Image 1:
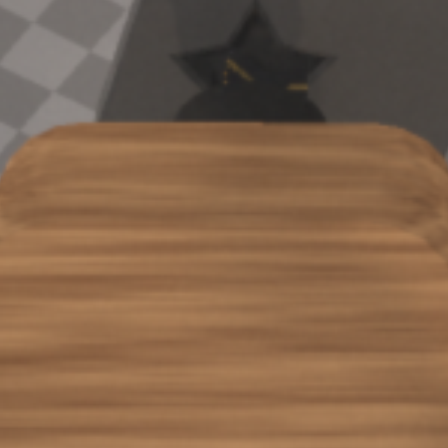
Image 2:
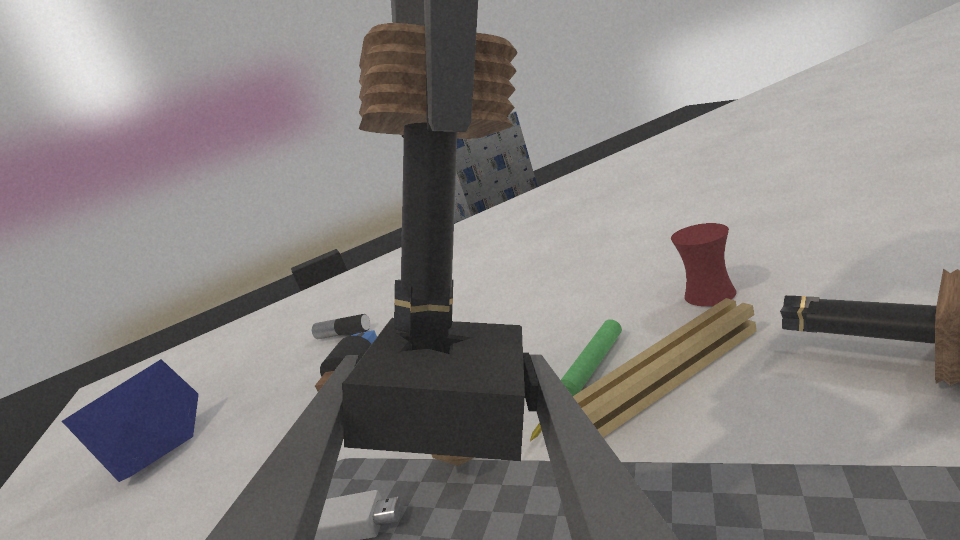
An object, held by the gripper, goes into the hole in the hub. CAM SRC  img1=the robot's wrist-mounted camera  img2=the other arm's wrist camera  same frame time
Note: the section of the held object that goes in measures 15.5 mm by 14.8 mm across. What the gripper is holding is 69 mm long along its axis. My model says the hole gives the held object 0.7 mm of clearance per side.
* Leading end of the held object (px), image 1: [253, 103]
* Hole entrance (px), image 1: [253, 81]
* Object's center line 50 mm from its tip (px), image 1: [230, 292]
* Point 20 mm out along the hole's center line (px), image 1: [259, 145]
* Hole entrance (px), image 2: [431, 339]
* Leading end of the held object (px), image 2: [424, 331]
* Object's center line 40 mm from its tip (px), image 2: [429, 175]
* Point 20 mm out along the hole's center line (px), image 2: [433, 265]
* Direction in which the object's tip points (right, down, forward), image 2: [-0.04, 0.99, 0.15]
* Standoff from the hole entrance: 0.0025 m
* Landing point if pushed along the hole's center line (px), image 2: [424, 340]
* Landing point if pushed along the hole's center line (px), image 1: [253, 96]
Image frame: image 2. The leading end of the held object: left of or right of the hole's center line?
Left
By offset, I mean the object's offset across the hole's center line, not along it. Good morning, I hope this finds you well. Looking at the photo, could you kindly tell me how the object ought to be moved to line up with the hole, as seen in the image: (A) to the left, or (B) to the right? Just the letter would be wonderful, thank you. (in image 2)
B
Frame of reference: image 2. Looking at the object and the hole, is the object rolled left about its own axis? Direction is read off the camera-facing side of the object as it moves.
No
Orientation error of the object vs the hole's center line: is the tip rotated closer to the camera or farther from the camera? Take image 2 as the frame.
Closer
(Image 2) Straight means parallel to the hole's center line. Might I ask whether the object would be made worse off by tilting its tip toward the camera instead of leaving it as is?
Yes
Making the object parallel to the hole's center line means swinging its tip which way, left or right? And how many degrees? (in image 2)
Right, 1 deg
